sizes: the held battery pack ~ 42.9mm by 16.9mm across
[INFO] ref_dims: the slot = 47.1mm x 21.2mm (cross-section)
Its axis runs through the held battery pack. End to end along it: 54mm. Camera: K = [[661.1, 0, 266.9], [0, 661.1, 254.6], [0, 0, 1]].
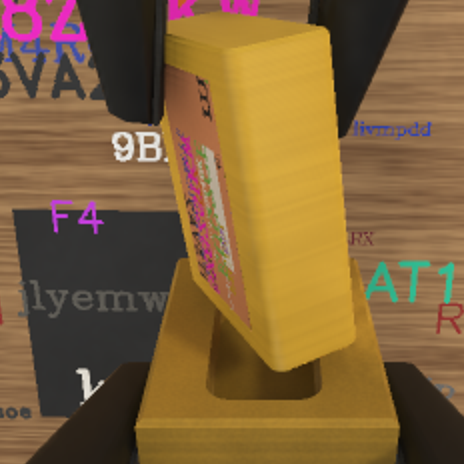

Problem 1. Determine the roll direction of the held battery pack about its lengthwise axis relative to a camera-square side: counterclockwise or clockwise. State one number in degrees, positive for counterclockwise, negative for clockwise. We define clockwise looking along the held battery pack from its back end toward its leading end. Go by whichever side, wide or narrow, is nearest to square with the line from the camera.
21
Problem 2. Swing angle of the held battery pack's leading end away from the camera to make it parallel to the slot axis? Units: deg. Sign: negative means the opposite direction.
0
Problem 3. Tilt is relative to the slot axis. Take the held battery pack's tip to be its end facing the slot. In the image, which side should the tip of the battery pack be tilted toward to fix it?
Left
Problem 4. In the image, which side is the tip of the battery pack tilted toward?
Right
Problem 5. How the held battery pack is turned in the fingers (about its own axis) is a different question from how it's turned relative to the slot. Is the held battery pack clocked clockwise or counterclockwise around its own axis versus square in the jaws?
counterclockwise
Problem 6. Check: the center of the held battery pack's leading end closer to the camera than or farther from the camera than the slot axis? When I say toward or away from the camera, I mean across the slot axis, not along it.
closer
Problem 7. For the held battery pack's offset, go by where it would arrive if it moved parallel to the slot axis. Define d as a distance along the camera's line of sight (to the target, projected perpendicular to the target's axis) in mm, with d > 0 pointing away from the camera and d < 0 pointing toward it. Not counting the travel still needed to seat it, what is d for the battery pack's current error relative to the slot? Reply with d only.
-3
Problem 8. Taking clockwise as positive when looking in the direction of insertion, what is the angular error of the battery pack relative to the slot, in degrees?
-26°
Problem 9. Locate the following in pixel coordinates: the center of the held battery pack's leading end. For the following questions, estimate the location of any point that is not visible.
(266, 307)
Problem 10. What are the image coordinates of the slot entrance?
(264, 325)
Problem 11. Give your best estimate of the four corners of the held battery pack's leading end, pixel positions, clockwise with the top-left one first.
(194, 279), (257, 257), (356, 342), (278, 374)
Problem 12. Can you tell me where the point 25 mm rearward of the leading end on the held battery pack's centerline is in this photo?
(248, 191)
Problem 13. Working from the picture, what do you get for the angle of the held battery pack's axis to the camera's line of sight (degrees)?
58
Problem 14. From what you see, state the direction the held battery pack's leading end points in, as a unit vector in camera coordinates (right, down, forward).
[0.13, 0.88, 0.45]
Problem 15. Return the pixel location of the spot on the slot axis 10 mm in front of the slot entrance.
(264, 283)
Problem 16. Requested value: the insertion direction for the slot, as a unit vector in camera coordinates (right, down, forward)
[0.00, 0.89, 0.46]
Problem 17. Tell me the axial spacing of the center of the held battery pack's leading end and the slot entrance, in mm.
6
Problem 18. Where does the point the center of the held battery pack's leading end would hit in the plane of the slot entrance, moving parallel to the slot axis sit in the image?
(266, 331)
